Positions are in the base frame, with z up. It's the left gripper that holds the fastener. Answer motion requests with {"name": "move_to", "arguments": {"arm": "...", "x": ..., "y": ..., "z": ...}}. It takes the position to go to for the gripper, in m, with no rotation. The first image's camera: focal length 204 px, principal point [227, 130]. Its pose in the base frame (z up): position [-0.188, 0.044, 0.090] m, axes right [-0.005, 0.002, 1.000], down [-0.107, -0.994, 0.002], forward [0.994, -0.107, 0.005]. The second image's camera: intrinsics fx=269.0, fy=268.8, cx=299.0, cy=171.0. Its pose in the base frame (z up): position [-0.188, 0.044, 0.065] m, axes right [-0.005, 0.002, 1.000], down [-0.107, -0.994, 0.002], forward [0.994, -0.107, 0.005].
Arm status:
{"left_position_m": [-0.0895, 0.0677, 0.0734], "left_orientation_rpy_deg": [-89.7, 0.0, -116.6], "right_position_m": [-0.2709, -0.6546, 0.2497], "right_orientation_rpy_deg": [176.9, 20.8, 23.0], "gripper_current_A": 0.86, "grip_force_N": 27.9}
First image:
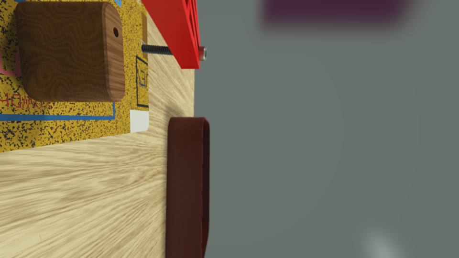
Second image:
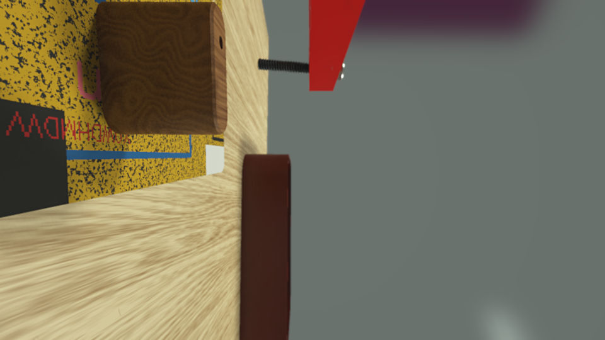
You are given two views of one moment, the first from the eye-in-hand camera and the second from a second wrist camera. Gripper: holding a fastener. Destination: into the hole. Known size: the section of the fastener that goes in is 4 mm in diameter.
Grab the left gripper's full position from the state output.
[-0.0895, 0.0677, 0.0734]
